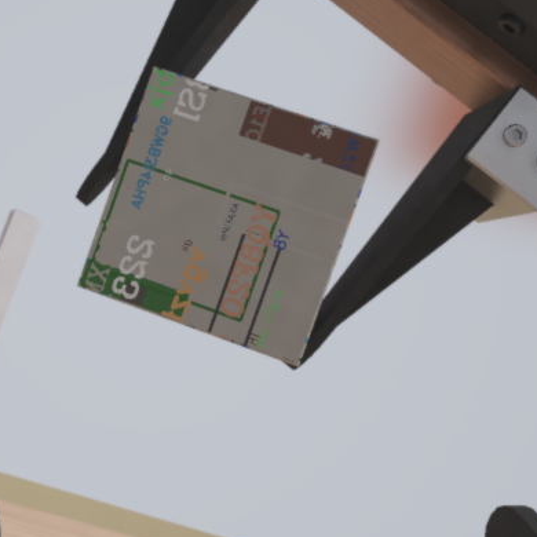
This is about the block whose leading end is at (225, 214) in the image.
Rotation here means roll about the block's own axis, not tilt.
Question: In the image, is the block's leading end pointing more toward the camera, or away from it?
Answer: Toward

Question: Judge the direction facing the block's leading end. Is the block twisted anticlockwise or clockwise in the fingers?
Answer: Anticlockwise

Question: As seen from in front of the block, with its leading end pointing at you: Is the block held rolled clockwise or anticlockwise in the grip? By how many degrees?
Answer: Anticlockwise, 19 deg
